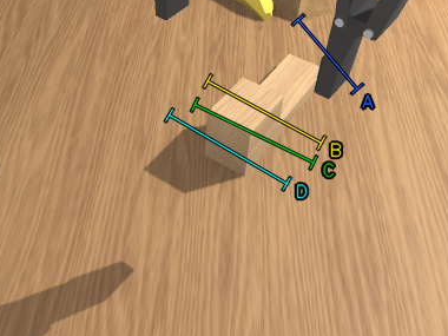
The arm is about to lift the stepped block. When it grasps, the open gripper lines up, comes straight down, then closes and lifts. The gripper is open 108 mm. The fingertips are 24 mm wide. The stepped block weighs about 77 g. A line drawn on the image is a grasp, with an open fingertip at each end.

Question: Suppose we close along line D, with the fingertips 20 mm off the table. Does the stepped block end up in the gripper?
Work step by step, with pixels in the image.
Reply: Open fingertips: (169, 115) and (286, 183)
Way in: clear.
The fingers overlap it by 26 mm from their tips.
Width at the pads: 36 mm
Once gripped, the pads press on it head-on.
Weight: about 77 g
Center of mass: (258, 113), 46 mm horizontally from the middle of where it's gripped
The pads can hold that.
Answer: Yes.
